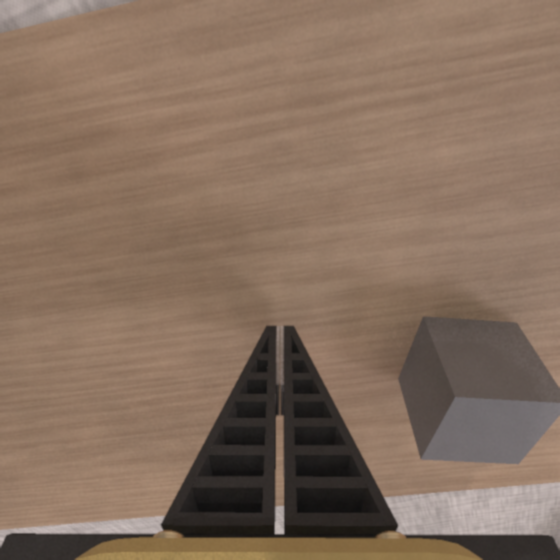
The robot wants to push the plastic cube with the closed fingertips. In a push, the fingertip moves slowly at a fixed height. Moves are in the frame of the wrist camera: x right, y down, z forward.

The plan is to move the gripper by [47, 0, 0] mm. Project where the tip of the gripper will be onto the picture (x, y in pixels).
[440, 341]

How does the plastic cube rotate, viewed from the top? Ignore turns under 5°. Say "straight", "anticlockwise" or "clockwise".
clockwise
